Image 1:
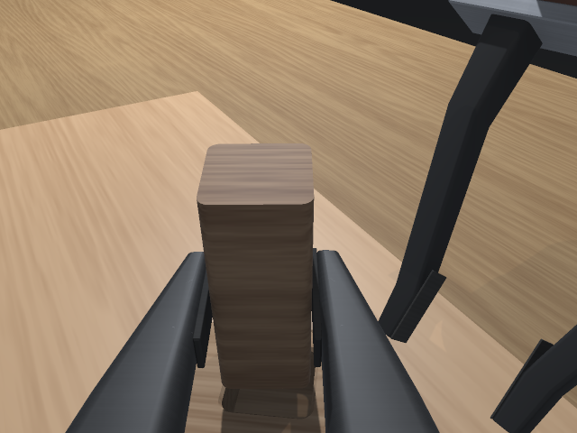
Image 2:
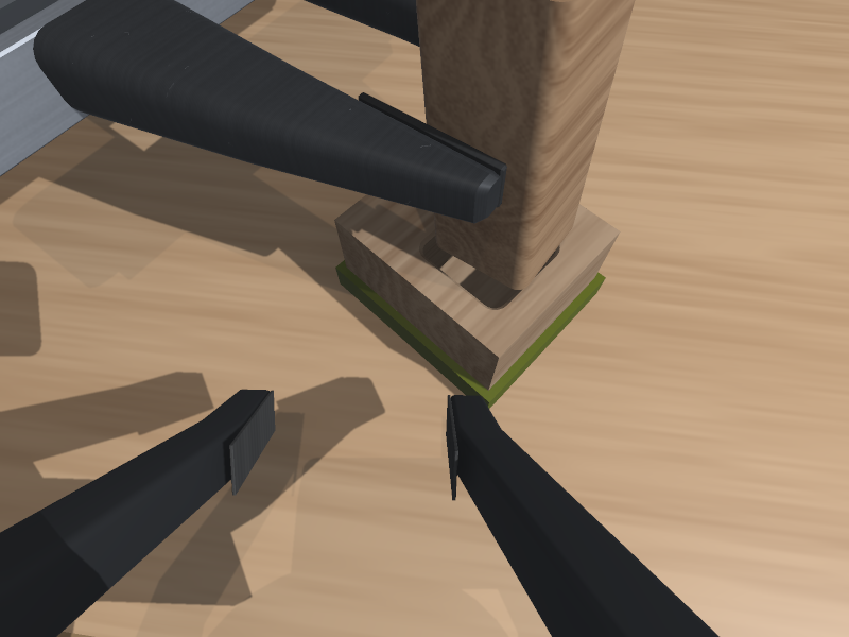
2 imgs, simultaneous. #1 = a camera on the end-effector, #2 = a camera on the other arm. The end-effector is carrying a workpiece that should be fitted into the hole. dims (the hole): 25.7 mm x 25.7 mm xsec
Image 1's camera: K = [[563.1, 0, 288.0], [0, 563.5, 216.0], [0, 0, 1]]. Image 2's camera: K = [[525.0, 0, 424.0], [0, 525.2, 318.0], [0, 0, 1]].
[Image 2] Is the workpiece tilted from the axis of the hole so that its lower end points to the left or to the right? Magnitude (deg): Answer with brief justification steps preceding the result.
Lower end at (504, 232)
50 mm back along its center line: (524, 29)
If it were straight, that would be at (547, 38)
The difference has a component of 24.6 px to the left
At about 6.51 px/mm, that's 24.6 / 6.51 = 3.8 mm
Its tail end leans asin(3.8 / 50) = 4° that way, so its lower end points to the right
So: right, 4 deg

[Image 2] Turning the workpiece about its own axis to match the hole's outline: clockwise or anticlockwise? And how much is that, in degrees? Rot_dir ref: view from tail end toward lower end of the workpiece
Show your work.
Across its lower end, its midline runs from (461, 209) to (550, 256)
Matched to the hole, that would run from (465, 205) to (547, 260)
So it's rolled about 7° anticlockwise
So: clockwise, 7 deg

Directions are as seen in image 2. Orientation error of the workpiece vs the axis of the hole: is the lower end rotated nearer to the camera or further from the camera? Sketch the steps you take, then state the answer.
If it were straight, the workpiece would be seen about 37° from end-on
It's seen about 39° from end-on
Its tail end leans 39 - 37 = 2° further from the camera, so its lower end points nearer to the camera
So: nearer

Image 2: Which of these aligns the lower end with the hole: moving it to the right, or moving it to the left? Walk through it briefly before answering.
Lower end at (504, 232), hole at (489, 247)
Gap along the axis ≈ 7.6 mm
Pushed straight in, it lands at (500, 250)
Its miss has a component of 11.4 px to the right
Scale that way ≈ 3.99 px/mm
Offset = 11.4 / 3.99 = 2.9 mm
So: left
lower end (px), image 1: (266, 352)
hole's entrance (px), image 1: (270, 377)
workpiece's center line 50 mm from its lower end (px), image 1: (259, 218)
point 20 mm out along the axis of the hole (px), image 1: (268, 328)
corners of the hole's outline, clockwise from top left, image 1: (237, 342), (317, 348), (309, 417), (219, 408)
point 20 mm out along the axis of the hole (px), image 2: (499, 195)
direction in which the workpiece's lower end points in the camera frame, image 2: [0.07, 0.49, 0.87]
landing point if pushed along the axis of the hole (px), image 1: (267, 370)
